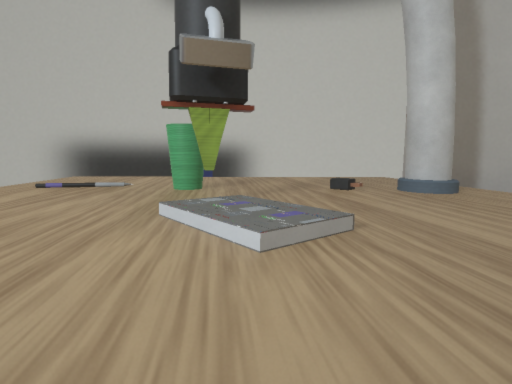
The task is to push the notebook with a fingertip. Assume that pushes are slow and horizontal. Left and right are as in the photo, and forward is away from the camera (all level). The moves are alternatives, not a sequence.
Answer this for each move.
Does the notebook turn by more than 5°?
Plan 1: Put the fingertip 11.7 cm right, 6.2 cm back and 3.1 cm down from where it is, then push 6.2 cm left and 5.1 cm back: No
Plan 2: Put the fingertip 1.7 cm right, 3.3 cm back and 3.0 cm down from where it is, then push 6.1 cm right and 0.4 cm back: Yes
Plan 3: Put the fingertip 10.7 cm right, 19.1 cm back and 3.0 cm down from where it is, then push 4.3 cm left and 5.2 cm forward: No
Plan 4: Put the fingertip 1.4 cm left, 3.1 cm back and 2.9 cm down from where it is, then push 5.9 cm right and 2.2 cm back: Yes
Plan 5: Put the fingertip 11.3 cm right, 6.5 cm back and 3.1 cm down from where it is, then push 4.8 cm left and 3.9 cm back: No
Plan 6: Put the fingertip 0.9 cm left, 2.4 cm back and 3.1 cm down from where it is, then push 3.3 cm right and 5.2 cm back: No
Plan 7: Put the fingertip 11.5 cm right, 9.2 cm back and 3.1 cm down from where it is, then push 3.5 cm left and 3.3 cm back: Yes
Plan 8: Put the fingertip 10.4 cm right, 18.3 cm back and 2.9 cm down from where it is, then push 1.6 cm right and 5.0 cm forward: Yes
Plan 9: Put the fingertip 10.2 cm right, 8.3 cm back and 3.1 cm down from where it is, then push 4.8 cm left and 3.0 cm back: No
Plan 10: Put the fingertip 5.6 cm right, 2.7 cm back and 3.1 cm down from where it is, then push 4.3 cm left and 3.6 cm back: Yes
